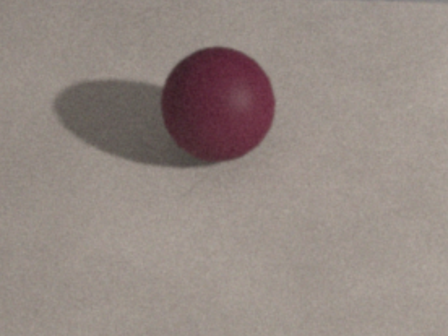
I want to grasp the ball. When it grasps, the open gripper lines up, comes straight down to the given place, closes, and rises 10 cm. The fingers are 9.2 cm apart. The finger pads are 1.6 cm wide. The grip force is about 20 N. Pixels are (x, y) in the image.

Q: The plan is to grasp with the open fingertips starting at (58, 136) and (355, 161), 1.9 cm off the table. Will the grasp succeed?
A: No.
